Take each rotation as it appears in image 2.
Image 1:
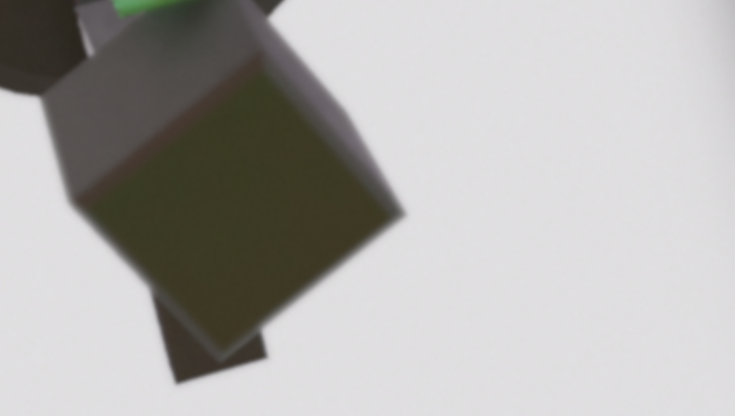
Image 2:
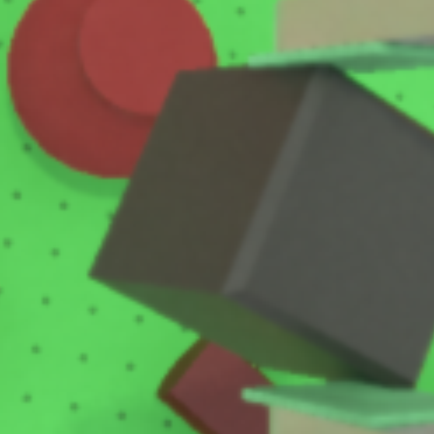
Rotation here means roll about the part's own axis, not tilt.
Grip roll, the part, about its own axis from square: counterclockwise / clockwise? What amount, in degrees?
Clockwise, 26 degrees

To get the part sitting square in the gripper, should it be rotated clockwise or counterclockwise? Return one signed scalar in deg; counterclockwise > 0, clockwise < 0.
26

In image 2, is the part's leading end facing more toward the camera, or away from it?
Away
